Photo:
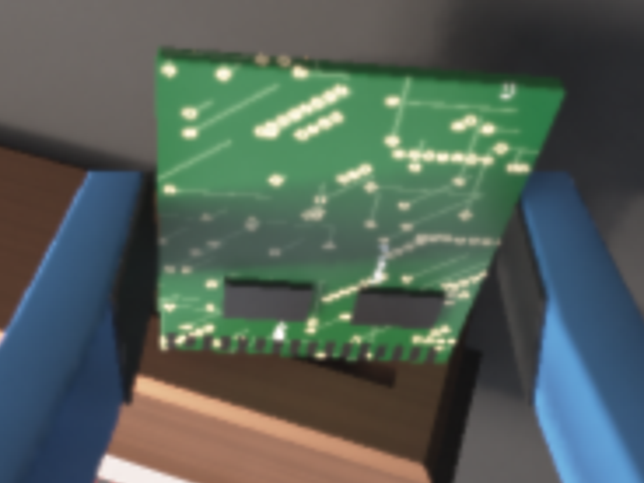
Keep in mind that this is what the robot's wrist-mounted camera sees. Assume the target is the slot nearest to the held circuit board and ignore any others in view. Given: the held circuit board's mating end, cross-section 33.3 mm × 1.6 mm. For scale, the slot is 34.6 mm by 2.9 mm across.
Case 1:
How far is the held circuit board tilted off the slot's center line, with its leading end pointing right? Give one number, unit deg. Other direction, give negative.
-5

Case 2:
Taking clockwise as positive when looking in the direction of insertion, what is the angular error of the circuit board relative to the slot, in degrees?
-17°

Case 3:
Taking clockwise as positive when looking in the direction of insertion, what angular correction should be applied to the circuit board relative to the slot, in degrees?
17°

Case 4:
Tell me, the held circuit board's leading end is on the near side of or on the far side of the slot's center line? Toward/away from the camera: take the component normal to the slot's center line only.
Near side

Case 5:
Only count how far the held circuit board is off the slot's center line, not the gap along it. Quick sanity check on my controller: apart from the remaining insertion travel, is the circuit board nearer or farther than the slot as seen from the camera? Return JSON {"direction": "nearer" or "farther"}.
{"direction": "nearer"}
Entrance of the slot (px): (256, 336)
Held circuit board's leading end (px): (304, 350)
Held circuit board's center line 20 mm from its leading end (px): (323, 260)
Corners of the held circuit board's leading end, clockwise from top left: (162, 335), (443, 351), (444, 363), (160, 348)
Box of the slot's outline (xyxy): [119, 287, 399, 388]
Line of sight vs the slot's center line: 29°
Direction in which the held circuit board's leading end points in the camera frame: [-0.11, 0.67, 0.74]
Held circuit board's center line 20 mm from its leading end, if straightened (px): (305, 255)
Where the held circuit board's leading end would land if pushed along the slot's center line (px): (304, 356)
